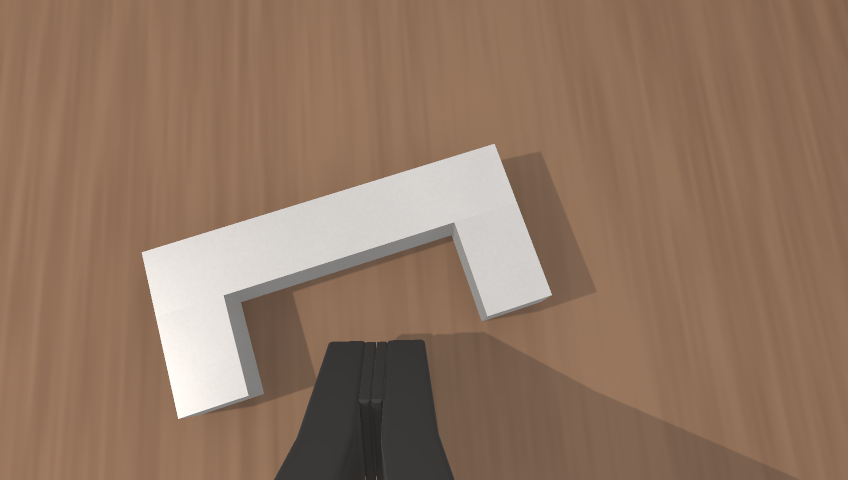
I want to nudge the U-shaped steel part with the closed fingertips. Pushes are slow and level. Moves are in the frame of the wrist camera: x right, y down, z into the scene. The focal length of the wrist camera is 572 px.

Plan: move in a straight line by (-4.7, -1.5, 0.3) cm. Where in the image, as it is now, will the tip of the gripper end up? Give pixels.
(183, 311)

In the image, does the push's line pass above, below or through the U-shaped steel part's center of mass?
Below it

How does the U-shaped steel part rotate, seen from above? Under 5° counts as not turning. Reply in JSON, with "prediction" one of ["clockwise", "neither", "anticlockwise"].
{"prediction": "clockwise"}

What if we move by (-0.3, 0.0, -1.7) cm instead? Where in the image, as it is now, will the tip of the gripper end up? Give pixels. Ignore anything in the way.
(358, 400)

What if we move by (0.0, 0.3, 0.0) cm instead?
(378, 391)
